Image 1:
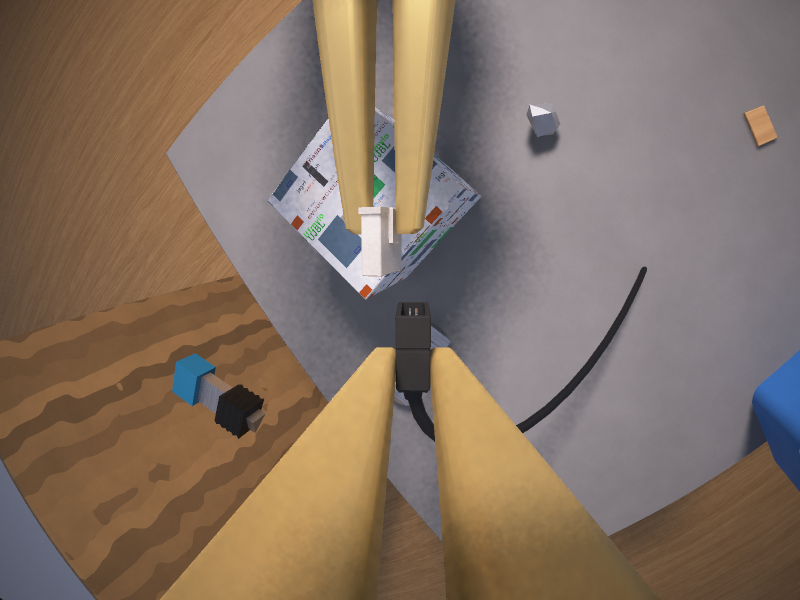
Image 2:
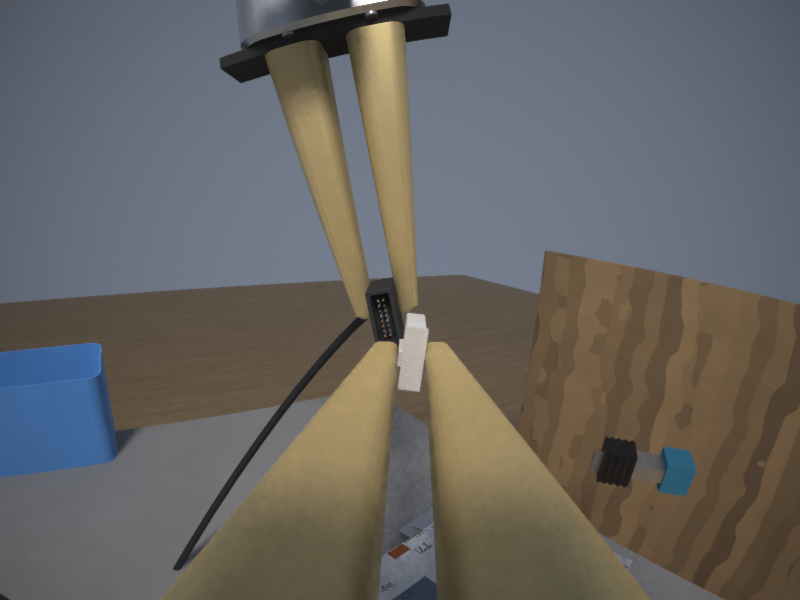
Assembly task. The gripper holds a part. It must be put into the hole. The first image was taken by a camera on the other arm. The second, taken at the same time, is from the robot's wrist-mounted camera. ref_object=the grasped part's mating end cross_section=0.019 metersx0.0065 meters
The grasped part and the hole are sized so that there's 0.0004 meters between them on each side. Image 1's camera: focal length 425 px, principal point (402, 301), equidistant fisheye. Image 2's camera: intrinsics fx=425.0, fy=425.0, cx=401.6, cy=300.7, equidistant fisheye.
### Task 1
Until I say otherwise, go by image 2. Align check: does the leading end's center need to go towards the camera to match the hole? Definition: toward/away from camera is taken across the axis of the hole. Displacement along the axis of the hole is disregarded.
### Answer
yes
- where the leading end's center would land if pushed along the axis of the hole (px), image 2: (412, 330)
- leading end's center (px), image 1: (382, 272)
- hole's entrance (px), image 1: (413, 308)
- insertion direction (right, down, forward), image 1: [0.01, 0.98, 0.18]
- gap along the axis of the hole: 10.5 mm
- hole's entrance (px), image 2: (384, 319)
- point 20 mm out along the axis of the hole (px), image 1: (413, 244)
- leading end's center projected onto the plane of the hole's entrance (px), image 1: (383, 304)
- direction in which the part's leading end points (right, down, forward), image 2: [0.02, -0.23, 0.97]
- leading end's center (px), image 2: (412, 339)
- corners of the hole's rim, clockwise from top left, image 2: (369, 295), (388, 292), (398, 342), (379, 345)
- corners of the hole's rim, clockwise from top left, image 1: (402, 302), (424, 302), (425, 315), (400, 315)
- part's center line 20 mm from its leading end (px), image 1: (382, 210)

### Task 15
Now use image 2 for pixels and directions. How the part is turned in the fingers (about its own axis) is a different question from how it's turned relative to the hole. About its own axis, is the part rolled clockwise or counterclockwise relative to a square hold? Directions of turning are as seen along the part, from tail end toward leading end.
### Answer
clockwise
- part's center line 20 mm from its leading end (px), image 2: (412, 359)
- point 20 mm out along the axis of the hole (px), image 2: (380, 336)

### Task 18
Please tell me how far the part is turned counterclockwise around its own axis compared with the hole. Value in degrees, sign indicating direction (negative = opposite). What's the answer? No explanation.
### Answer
-18

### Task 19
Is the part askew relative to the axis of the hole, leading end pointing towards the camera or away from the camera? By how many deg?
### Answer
0°
